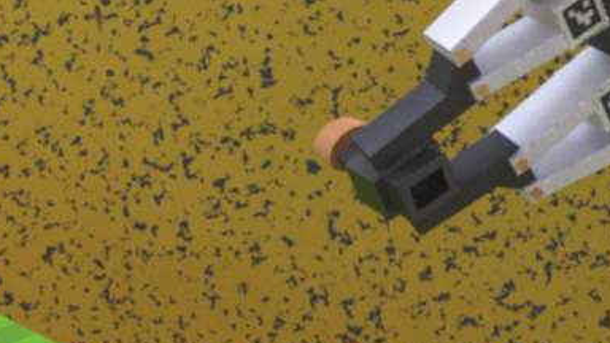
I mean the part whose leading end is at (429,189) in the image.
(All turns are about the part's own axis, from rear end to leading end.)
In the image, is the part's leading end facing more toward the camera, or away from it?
Toward

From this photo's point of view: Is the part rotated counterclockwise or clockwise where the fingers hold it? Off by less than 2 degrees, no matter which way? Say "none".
Clockwise

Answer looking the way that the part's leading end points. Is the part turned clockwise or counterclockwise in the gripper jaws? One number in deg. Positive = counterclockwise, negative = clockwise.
+8.9

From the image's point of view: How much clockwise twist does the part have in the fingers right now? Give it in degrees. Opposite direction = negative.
+8.9
